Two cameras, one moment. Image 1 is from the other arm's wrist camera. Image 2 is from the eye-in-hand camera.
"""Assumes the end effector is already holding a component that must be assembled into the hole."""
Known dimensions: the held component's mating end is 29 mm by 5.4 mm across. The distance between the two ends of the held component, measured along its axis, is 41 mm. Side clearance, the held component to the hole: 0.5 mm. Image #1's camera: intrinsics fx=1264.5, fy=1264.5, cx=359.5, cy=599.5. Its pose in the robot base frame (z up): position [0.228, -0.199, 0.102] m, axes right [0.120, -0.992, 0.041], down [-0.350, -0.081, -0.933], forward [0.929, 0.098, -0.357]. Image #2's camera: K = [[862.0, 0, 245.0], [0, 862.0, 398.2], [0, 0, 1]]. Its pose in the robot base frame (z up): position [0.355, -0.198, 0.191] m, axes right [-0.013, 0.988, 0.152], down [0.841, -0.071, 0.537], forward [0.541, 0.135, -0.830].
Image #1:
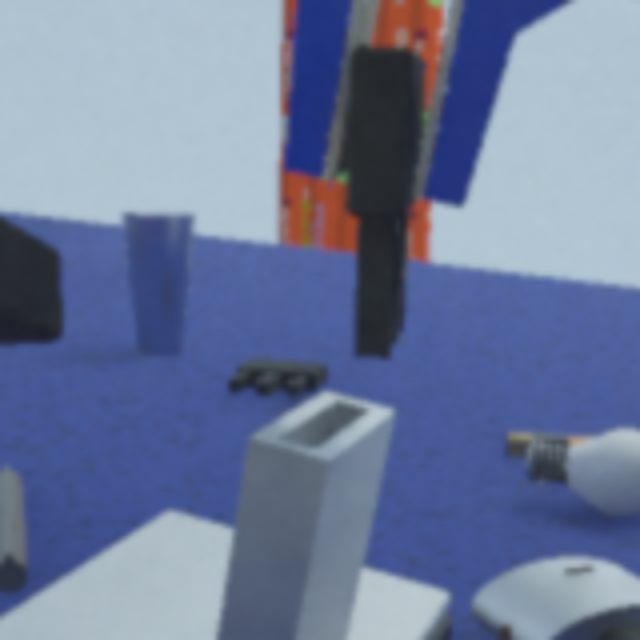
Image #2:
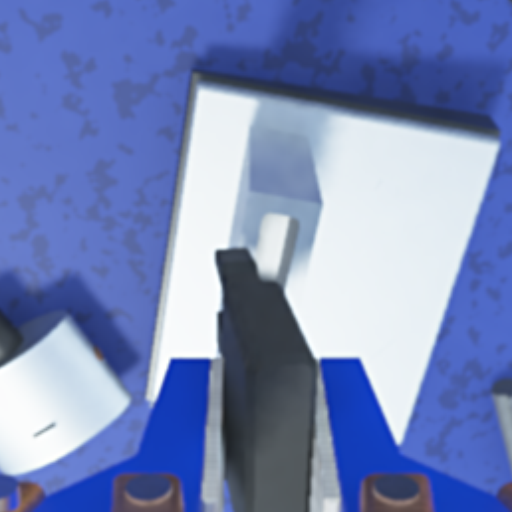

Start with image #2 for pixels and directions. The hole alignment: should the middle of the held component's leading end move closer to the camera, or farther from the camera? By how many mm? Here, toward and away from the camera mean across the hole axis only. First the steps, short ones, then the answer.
Image #2: leading end at (231, 324), hole at (265, 296)
Image #1: leading end at (380, 342), hole at (327, 423)
Let g be the gap along the axis, d the offset away from image #2's camera, and s the offset to the right in image #2
s ≈ -5.7 mm
In image #2 it looks 4.1 mm out along the axis: 0.42 g + 0.91 d + 0.04 s = 4.1
In image #1 it looks 13.3 mm out along the axis: 0.96 g + 0.27 d + 0.02 s = 13.3
Solving: g = 14.5 mm, d = -1.9 mm
Answer: 1.9 mm farther
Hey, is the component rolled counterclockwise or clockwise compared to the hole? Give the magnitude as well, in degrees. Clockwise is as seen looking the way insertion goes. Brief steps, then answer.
Across its leading end, its midline runs from (215, 325) to (248, 323)
Matched to the hole, that would run from (215, 322) to (248, 325)
So it's rolled about 10° counterclockwise
Answer: 10 degrees counterclockwise
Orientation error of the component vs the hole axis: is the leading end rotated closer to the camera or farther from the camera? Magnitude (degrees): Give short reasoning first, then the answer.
Leading end at (231, 324)
30 mm back along its center line: (265, 428)
If it were straight, that would be at (228, 427)
The difference has a component of 3.4 px farther from the camera
At about 6.43 px/mm, that's 3.4 / 6.43 = 0.5 mm
Its back end leans asin(0.5 / 30) = 1° that way, so its leading end points closer to the camera
Answer: 1 degree closer
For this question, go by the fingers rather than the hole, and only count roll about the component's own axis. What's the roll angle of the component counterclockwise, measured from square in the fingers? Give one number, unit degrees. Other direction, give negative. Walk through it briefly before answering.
Across its leading end, its midline runs from (215, 325) to (248, 323)
Square in the fingers, that would run from (215, 325) to (248, 323)
So it's rolled about 0°
Answer: 0
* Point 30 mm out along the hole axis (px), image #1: (364, 229)
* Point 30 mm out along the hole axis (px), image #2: (269, 383)
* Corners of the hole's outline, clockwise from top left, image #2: (264, 212), (301, 219), (267, 372), (233, 367)
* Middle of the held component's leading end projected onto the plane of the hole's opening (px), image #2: (233, 287)
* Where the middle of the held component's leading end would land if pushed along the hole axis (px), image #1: (361, 433)
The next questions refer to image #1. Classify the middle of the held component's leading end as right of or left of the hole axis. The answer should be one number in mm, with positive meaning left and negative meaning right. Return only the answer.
-5.6
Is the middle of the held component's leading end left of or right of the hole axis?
Right
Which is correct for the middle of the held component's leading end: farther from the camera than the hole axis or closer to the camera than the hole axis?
Closer
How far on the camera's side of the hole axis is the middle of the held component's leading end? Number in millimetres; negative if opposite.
2.2
